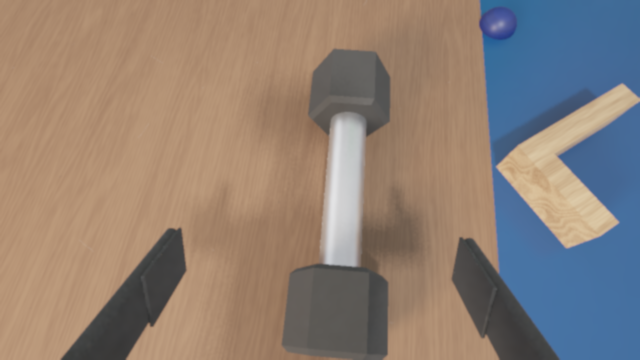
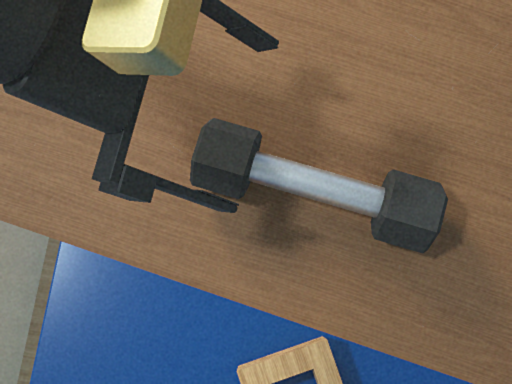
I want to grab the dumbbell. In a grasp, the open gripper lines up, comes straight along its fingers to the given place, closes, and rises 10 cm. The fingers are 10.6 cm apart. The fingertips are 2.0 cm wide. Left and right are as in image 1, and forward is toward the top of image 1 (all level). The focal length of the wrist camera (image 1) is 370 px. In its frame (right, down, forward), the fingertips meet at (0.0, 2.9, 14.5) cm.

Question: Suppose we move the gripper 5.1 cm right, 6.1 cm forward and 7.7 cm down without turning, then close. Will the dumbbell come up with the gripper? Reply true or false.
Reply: true

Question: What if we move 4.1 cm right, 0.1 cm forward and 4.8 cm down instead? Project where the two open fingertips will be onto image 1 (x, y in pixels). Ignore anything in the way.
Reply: (294, 268) and (501, 275)

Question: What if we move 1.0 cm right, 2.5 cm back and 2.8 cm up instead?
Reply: (176, 311) and (534, 323)
